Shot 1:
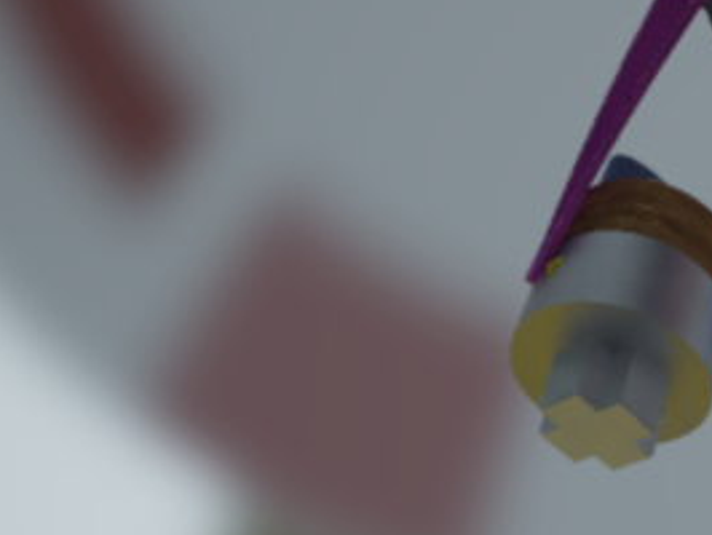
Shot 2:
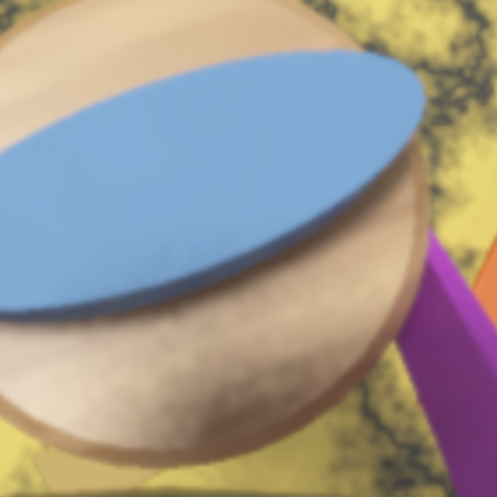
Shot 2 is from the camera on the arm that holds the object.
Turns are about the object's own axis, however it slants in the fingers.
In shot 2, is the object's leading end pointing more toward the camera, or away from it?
away

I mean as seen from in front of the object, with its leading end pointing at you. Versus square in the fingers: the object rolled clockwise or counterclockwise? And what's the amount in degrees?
clockwise, 20 degrees

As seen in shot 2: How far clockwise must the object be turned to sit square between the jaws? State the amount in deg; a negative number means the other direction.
20

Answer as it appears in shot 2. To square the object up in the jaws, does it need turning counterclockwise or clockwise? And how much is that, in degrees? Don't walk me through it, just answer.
clockwise, 20 degrees

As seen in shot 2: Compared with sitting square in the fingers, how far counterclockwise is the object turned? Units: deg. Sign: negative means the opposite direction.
20
